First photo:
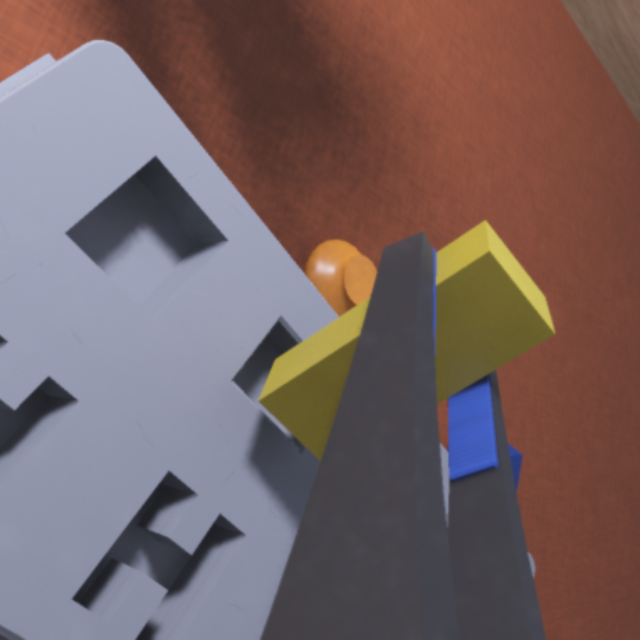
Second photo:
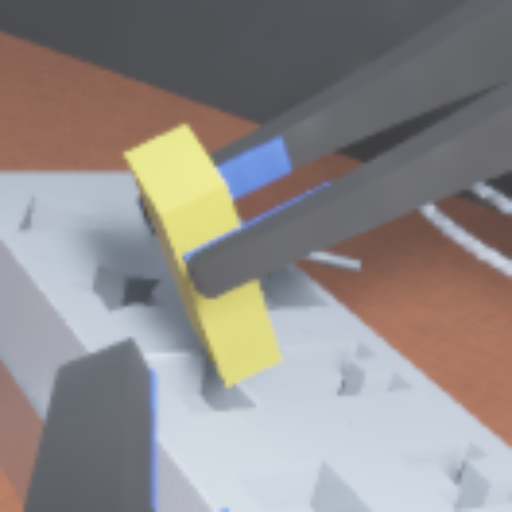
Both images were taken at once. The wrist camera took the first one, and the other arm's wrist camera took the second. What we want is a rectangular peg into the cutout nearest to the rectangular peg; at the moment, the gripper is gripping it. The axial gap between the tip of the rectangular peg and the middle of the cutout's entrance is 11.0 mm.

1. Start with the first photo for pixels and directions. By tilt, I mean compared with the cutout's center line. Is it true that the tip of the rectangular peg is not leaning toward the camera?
No
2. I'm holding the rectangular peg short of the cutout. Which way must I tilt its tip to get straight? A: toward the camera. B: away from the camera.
B
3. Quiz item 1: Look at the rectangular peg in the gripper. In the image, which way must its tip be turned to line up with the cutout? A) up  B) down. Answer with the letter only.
A
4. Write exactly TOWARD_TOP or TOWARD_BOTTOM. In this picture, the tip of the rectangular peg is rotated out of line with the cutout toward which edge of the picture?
TOWARD_BOTTOM
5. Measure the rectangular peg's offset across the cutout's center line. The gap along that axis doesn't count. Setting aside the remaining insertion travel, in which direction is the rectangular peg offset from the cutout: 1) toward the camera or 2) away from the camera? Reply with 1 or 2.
1
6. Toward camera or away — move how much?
4 mm away from the camera.
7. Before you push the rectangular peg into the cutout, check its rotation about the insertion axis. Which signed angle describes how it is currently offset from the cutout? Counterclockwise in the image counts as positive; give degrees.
-6.2°
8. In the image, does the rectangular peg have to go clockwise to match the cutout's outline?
No.
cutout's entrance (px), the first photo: [291, 384]
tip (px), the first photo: [301, 413]
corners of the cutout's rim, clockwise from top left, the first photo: [281, 320], [339, 387], [301, 448], [235, 381]
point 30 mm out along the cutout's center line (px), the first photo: [372, 391]
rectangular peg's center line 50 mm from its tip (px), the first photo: [466, 309]
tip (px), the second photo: [236, 342]
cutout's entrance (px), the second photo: [202, 380]
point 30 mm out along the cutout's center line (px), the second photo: [224, 280]
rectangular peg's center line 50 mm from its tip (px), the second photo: [189, 212]
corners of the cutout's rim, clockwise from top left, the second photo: [146, 356], [209, 351], [259, 404], [194, 411]
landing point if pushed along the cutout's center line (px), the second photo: [227, 378]
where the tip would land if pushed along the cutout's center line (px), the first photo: [273, 409]
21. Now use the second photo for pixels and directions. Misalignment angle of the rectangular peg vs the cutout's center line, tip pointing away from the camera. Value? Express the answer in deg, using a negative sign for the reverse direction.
27.2
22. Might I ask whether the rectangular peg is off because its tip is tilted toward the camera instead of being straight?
No
